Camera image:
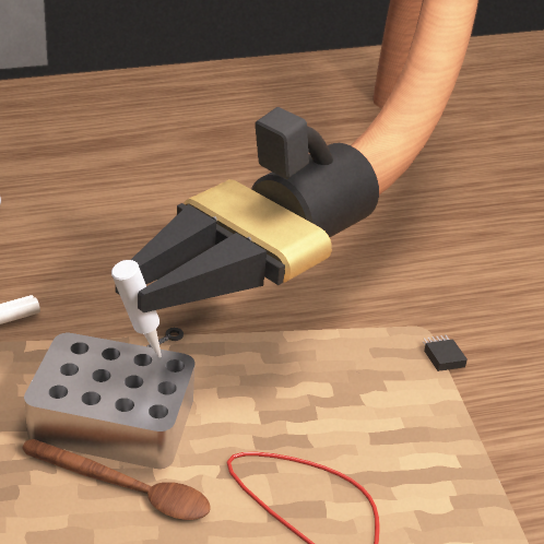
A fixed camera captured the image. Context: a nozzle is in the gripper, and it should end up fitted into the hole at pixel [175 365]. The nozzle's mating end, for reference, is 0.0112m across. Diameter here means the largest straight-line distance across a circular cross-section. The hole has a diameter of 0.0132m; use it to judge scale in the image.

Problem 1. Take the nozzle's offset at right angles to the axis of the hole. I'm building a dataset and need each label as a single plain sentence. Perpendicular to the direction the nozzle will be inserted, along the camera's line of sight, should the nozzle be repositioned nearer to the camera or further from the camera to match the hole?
It should be repositioned nearer to the camera.
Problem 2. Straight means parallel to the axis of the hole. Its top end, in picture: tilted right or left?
left
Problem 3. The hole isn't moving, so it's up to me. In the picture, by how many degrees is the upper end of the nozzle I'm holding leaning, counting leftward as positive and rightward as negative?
16°
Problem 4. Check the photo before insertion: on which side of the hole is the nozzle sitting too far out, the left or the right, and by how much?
The left, 11 mm
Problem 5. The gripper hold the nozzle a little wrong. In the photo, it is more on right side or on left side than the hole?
Left side
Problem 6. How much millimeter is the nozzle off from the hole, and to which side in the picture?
11 mm to the left
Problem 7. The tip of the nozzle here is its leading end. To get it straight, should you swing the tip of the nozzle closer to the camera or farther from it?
closer
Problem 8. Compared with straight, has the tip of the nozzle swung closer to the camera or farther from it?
farther
